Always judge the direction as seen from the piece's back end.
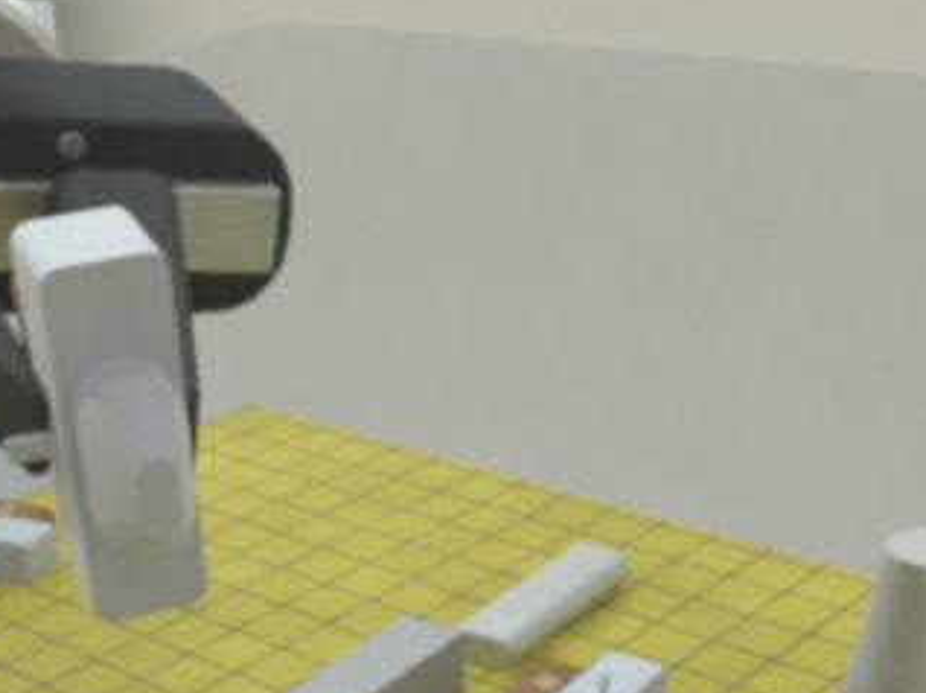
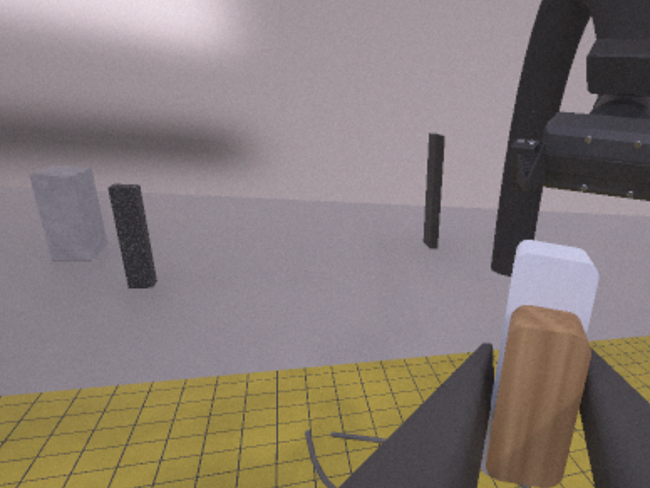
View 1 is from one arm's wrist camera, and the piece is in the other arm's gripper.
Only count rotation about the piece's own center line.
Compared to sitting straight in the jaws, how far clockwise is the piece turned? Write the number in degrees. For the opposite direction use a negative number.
11
